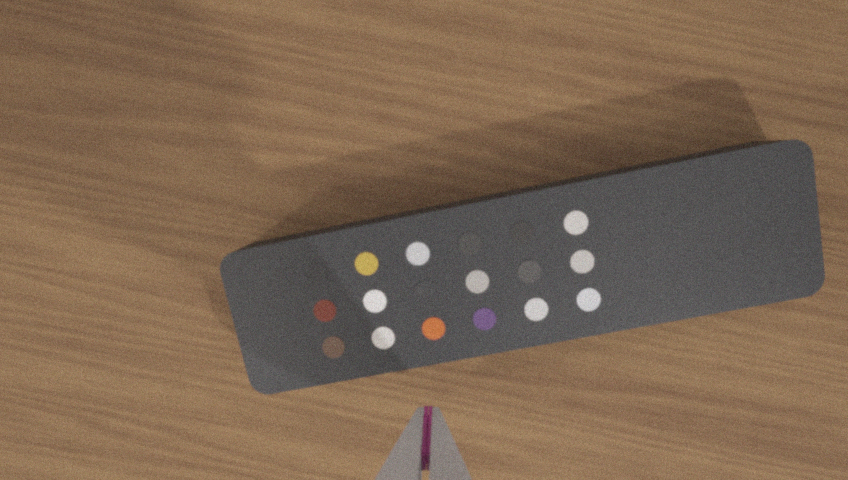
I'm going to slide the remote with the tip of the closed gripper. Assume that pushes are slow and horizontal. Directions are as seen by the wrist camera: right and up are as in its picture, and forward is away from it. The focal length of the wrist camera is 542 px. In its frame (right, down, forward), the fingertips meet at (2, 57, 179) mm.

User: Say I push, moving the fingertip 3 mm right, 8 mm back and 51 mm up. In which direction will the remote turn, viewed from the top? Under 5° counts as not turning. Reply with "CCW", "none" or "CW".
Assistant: CW

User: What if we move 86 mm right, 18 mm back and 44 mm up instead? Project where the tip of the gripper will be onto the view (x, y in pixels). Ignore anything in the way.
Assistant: (719, 283)

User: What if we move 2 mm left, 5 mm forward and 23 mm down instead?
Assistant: (422, 475)

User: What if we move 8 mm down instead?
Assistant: (428, 437)
